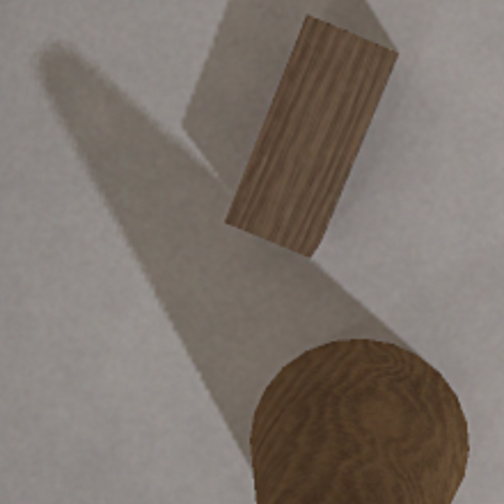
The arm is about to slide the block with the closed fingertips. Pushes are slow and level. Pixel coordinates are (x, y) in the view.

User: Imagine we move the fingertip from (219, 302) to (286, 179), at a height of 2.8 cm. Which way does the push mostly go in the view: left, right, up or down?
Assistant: up

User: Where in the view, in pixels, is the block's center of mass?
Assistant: (314, 134)

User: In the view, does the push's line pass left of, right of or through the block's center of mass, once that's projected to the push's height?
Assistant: Through it

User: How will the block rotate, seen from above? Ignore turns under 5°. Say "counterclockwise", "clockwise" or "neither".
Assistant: neither
